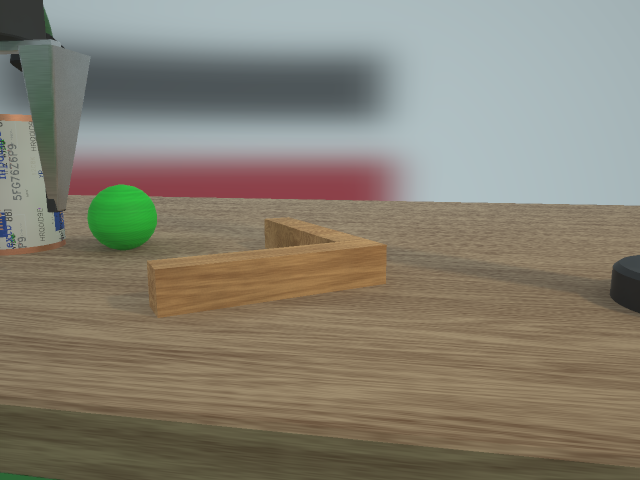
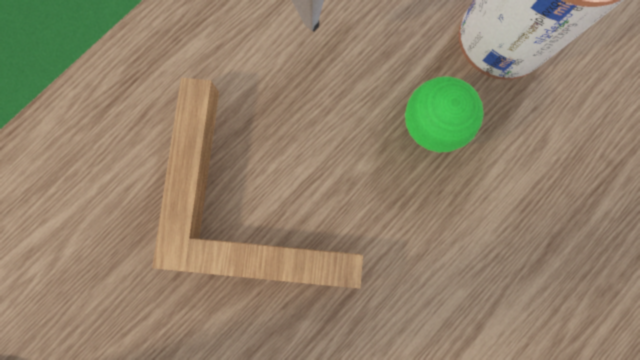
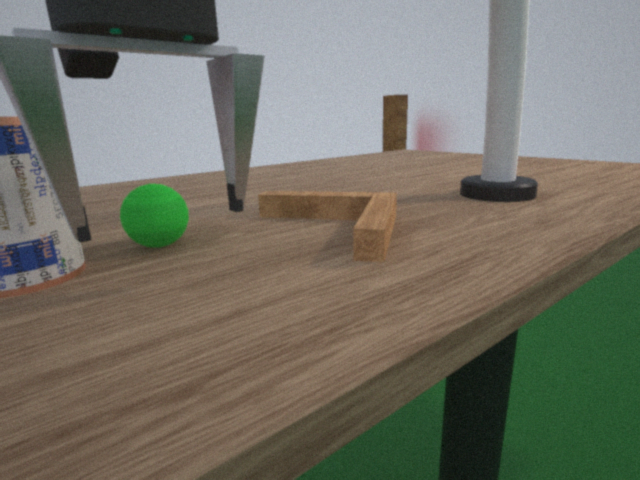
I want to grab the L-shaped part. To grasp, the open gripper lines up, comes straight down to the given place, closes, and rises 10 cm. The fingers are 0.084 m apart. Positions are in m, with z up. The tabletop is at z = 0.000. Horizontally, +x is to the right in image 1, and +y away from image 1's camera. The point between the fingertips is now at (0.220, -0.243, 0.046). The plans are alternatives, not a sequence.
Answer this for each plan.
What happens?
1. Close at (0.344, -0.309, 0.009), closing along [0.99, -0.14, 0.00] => It slips out as the fingers close.
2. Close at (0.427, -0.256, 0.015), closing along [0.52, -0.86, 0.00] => It's held firmly, and lifts cleanly.
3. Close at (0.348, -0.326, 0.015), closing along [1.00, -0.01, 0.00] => The fingers miss it, and close on air.
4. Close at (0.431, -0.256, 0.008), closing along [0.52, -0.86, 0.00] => It's held firmly, and lifts cleanly.
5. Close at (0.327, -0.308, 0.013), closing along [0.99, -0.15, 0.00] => A finger catches its edge, and pushes it aside.
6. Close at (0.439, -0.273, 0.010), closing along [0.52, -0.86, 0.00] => It's held firmly, and lifts cleanly.
